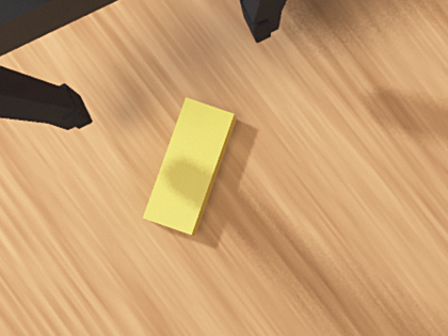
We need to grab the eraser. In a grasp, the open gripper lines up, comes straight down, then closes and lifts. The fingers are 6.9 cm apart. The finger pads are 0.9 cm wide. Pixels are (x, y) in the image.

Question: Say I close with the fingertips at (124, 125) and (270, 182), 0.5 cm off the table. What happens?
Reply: It's held firmly, and lifts cleanly.
